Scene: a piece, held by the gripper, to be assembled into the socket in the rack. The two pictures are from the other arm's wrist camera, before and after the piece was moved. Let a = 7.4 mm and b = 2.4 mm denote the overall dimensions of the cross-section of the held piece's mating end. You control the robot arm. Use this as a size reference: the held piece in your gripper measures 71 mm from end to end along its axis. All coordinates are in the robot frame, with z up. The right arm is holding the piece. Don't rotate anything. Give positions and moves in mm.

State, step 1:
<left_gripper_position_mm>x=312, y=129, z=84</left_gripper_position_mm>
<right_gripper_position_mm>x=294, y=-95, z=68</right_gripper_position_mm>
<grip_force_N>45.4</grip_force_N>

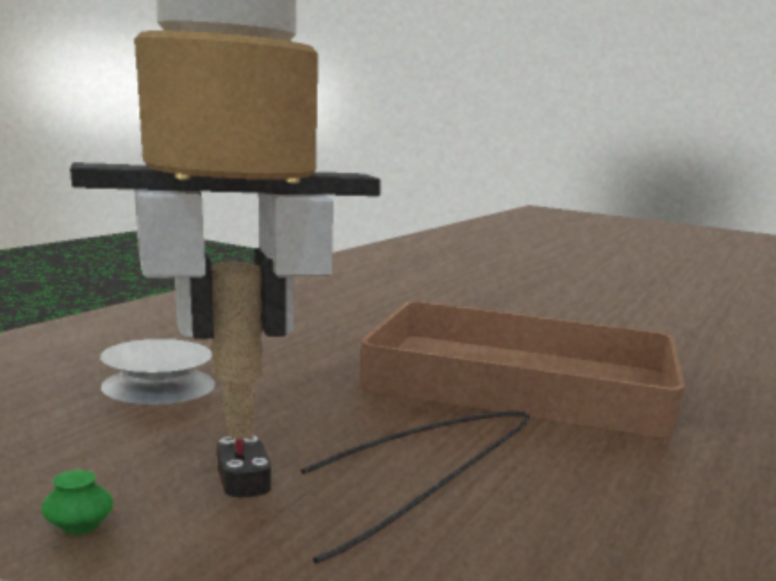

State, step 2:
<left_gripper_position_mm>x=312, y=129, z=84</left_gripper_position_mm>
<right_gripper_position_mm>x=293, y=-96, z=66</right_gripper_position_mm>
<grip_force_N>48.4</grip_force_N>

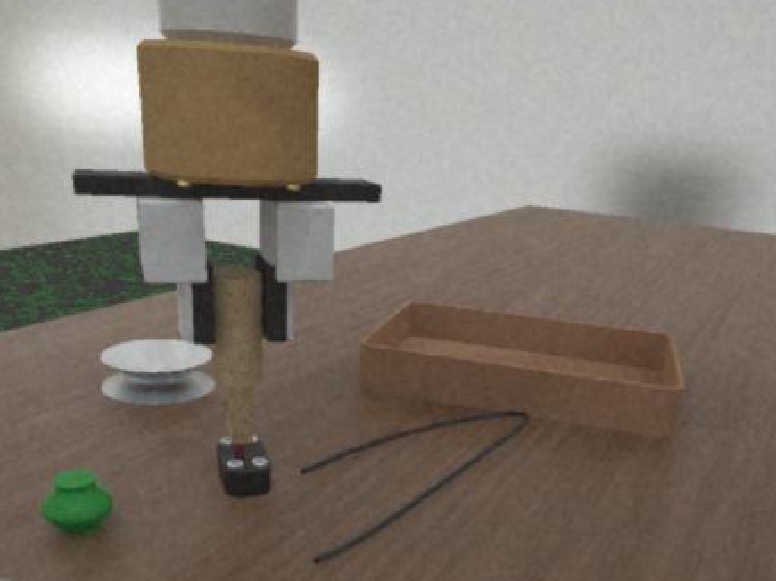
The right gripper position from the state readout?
x=293, y=-96, z=66
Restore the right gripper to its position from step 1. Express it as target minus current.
x=1, y=1, z=2
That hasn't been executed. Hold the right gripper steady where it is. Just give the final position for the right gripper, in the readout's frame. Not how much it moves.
x=293, y=-96, z=66
